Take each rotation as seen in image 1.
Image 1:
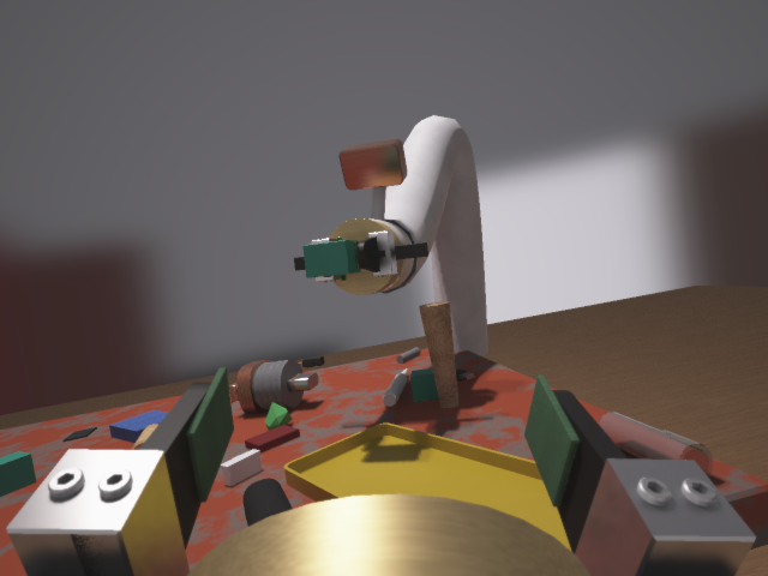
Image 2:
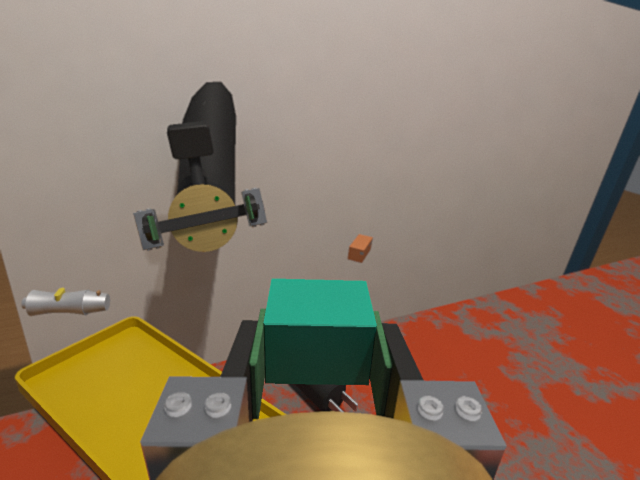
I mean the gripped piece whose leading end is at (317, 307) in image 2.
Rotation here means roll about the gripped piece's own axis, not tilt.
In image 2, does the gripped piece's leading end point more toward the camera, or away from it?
away
